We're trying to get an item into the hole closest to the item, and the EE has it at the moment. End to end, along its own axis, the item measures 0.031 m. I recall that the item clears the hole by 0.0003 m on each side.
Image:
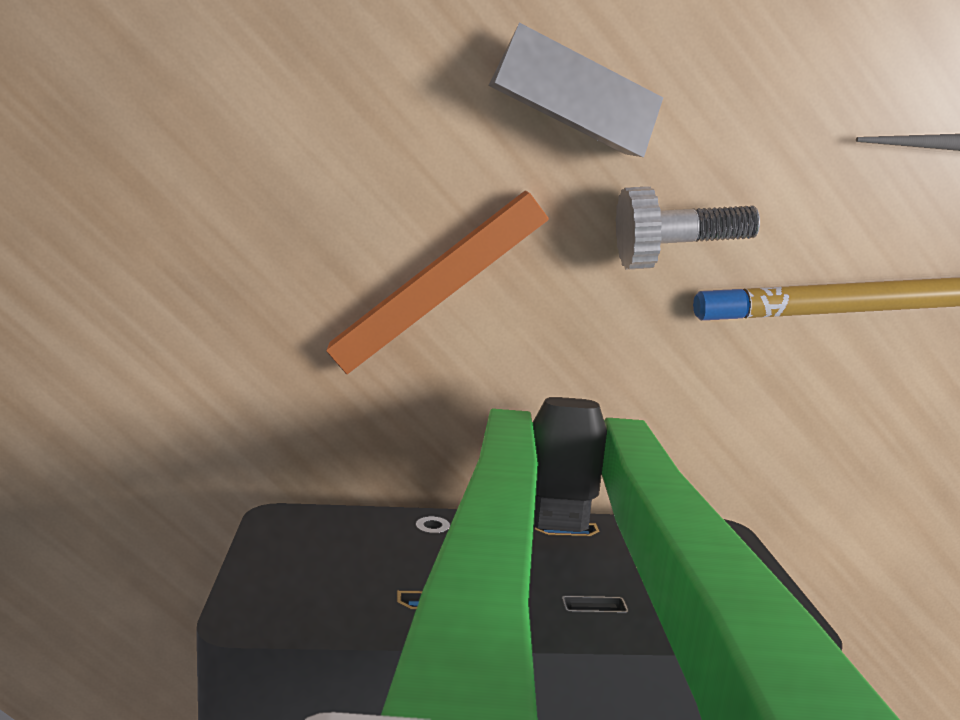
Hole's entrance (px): (566,528)
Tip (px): (558,526)
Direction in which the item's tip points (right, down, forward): [-0.08, 0.96, 0.27]
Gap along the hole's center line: 5.0 mm
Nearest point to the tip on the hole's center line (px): (569,510)
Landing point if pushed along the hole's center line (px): (556,545)
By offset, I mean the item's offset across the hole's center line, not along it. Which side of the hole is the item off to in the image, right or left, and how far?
Left, 2.1 mm
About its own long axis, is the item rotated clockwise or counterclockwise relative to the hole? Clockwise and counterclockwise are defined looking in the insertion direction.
Clockwise
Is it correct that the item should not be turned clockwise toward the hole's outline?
Yes
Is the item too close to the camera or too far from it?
Too close
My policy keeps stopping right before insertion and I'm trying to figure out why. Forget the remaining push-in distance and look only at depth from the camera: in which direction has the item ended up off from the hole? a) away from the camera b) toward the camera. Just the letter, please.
b
